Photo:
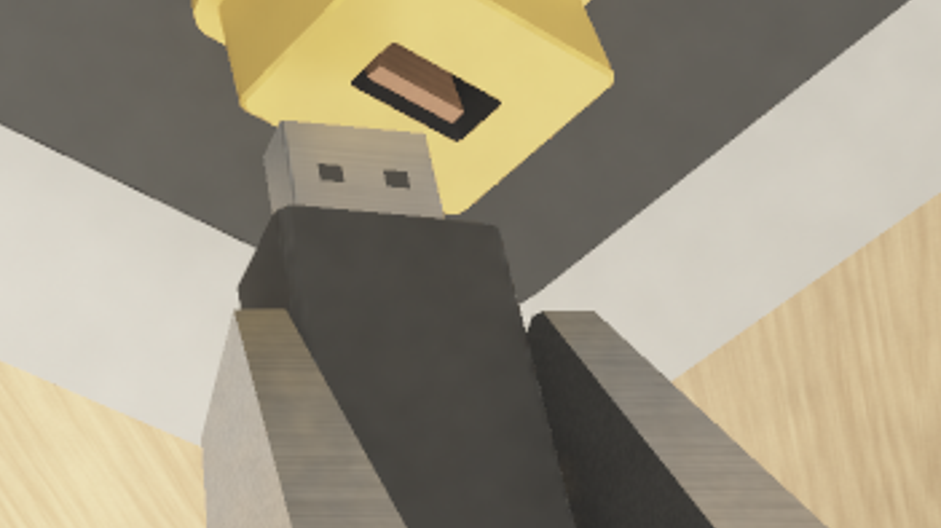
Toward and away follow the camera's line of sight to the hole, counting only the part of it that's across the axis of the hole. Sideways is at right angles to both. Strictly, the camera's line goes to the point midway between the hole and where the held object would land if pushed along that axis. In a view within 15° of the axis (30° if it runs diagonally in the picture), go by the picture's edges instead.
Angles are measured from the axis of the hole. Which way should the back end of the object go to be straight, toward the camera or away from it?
Toward the camera, by 4°.

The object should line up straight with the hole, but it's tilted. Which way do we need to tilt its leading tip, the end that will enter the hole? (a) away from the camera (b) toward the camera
a

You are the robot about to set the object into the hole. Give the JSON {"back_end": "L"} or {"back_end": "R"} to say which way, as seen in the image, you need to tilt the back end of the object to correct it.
{"back_end": "R"}

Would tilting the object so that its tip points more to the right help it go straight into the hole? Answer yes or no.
no

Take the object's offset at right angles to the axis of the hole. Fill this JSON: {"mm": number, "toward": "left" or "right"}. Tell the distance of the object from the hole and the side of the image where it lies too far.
{"mm": 7, "toward": "left"}

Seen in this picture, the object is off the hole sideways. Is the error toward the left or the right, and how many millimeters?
Toward the left, 7 mm

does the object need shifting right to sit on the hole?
yes

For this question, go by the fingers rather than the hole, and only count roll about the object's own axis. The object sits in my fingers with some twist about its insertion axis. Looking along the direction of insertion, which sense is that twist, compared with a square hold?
Clockwise

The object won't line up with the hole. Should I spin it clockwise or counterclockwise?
Spin it 24° clockwise.

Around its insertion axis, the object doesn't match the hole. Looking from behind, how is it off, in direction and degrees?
Counter-clockwise by 24°
